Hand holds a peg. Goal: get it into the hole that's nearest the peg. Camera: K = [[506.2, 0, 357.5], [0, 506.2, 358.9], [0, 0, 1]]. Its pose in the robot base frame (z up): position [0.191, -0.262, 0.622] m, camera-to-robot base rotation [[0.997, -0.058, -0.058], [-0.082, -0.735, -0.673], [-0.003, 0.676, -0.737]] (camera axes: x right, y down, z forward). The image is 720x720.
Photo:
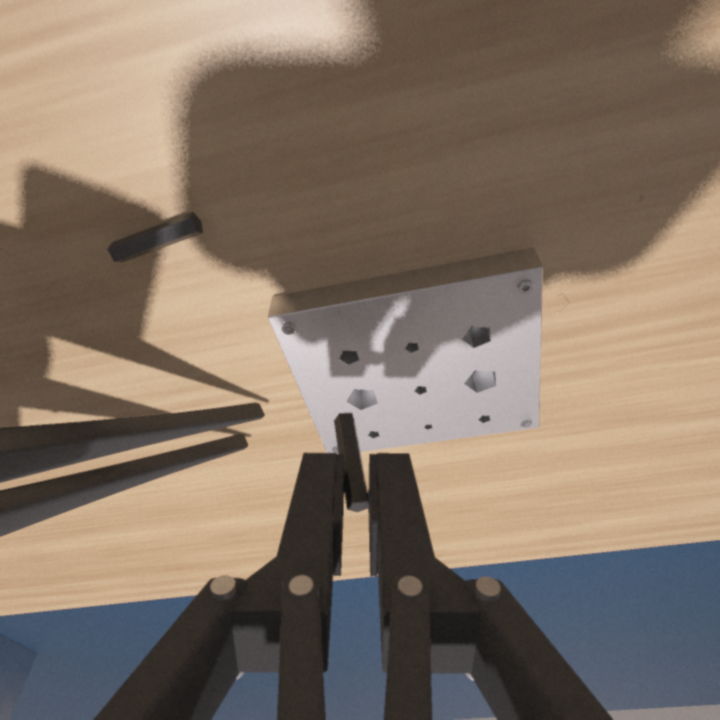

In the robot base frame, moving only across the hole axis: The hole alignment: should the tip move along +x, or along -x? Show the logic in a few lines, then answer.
Move right ≈ 1.0 mm, along [0.99, -0.12, 0.00]
Move to the far side ≈ -1.2 mm, along [-0.12, -0.99, 0.00]
x: 1.0 × 0.99 + -1.2 × -0.12 = 1.1 mm
=> +x
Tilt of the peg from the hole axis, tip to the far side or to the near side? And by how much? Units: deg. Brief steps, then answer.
Tip at [344, 417]
20 mm back along its center line: [353, 474]
If it were straight, that would be at [342, 471]
The difference has a component of 4.7 px to the far side
At about 2.05 px/mm, that's 4.7 / 2.05 = 2.3 mm
Its rear end leans asin(2.3 / 20) = 7° that way, so its tip points to the near side
=> near side, 7°
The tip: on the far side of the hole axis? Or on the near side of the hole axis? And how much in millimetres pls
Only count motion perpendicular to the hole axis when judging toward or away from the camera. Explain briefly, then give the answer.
Tip at [344, 417], hole at [349, 357]
Gap along the axis ≈ 26.5 mm
Pushed straight in, it lands at [346, 360]
Its miss has a component of 2.6 px to the far side
Scale that way ≈ 2.1 px/mm
Offset = 2.6 / 2.1 = 1.2 mm
=> far side, 1.2 mm
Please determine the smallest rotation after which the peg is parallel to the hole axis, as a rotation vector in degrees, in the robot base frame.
[-8, -8, 0]
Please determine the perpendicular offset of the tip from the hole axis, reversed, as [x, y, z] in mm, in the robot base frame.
[1.2, 1.1, 0.0]
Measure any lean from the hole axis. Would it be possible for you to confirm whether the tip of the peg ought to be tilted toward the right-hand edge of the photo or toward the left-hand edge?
It ought to be tilted toward the right-hand edge.
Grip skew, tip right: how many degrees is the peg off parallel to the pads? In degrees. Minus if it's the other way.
-9
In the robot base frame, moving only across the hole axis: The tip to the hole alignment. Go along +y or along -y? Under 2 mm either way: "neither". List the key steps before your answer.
Move right ≈ 1.0 mm, along [0.99, -0.12, 0.00]
Move to the far side ≈ -1.2 mm, along [-0.12, -0.99, 0.00]
y: 1.0 × -0.12 + -1.2 × -0.99 = 1.1 mm
=> neither
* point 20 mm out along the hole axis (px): [348, 399]
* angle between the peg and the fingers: 26°
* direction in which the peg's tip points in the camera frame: [-0.15, -0.75, 0.64]
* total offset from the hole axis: 1.6 mm
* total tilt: 11°
